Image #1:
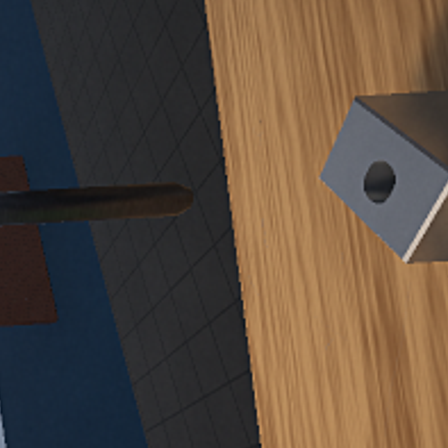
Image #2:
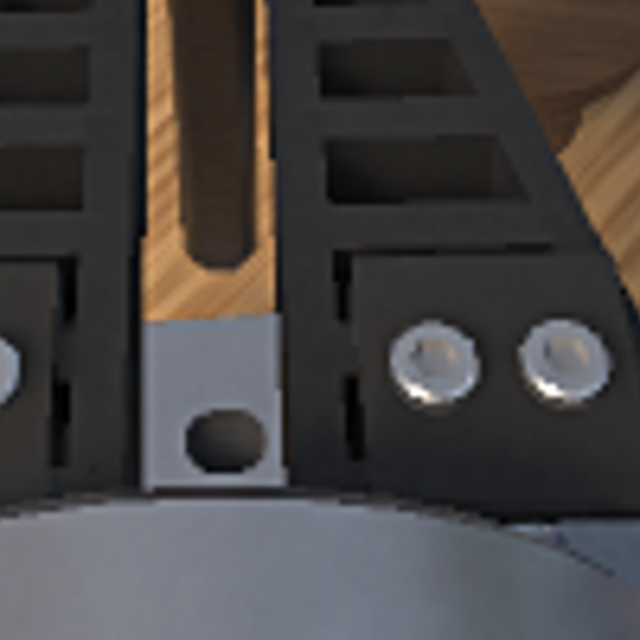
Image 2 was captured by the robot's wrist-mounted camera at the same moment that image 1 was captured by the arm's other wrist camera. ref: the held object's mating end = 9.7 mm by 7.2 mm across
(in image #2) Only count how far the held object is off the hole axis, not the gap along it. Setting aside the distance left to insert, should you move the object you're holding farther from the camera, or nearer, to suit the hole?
Farther
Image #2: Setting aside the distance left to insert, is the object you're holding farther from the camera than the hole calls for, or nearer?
Nearer
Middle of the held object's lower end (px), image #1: (188, 198)
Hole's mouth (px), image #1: (379, 182)
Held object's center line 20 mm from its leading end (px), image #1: (113, 202)
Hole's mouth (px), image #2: (226, 441)
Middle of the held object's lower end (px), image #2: (220, 258)
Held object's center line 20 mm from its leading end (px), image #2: (217, 165)
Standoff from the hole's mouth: 52.0 mm
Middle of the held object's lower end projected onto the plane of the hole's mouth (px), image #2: (227, 454)
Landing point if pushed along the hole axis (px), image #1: (383, 186)
